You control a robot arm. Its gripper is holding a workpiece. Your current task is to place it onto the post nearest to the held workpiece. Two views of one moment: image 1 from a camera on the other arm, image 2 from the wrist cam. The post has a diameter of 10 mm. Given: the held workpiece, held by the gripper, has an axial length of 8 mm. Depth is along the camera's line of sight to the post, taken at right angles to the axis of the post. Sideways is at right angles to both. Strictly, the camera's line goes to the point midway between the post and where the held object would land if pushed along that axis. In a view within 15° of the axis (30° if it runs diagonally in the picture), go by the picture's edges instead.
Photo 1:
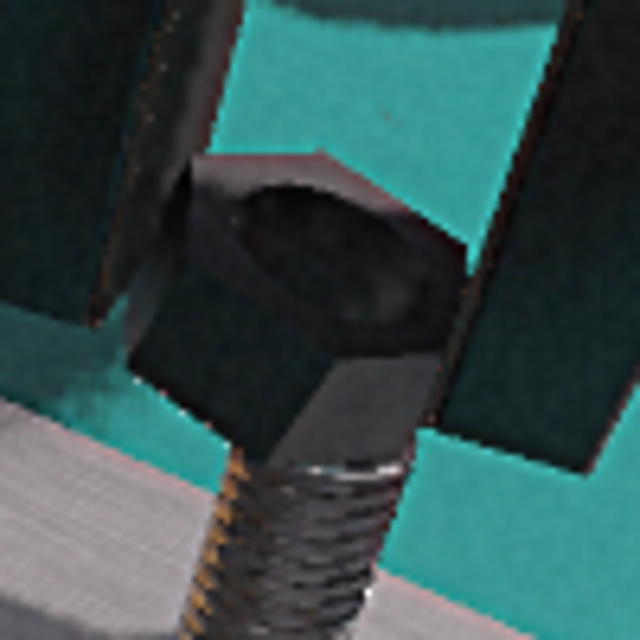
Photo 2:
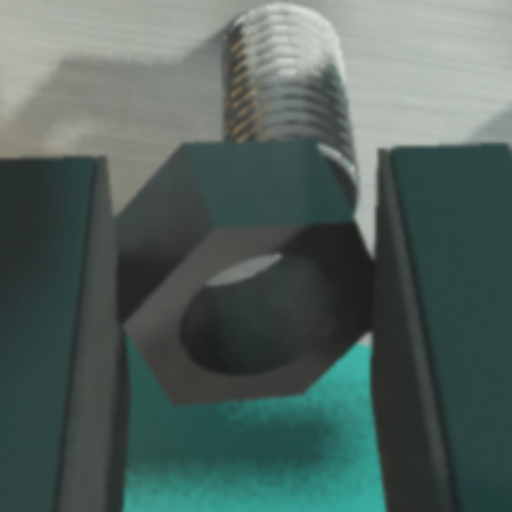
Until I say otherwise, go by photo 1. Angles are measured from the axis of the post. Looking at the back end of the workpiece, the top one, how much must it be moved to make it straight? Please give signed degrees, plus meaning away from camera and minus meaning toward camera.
+5.9°
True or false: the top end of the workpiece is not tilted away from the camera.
True
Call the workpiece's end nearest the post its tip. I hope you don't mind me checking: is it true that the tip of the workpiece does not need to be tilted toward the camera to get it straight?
No
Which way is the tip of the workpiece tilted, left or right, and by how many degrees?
Left, 14.1 degrees
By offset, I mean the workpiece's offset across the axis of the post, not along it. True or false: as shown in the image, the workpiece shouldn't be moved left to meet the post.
True
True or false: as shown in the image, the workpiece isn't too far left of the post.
False
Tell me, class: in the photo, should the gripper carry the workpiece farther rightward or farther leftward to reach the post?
It should carry it farther rightward.
